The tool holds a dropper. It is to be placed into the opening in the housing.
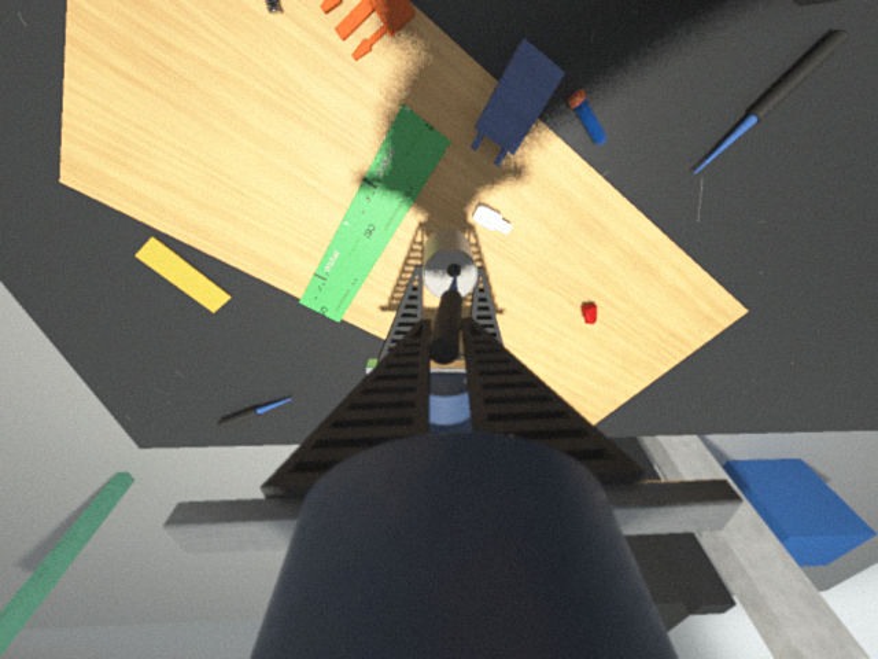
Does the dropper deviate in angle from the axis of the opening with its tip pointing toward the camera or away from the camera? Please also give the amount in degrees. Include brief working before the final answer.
If it were straight, the dropper would be seen about 23° from end-on
It's seen about 16° from end-on
Its back end leans 23 - 16 = 7° toward the camera, so its tip points away from the camera
=> away, 7°
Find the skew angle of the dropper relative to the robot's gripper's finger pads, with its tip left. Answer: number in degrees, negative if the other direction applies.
-5
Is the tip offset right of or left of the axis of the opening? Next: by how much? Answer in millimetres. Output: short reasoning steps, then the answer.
Tip at (455,274), opening at (454,270)
Gap along the axis ≈ 0.3 mm
Pushed straight in, it lands at (455,274)
Its miss has a component of 0.7 px right
Scale that way ≈ 1.56 px/mm
Offset = 0.7 / 1.56 = 0.4 mm
=> right, 0.4 mm
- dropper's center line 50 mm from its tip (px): (451,301)
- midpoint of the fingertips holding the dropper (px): (445,322)
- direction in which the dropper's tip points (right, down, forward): [0.07, -0.42, 0.90]
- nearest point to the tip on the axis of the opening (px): (454,270)
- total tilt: 10°
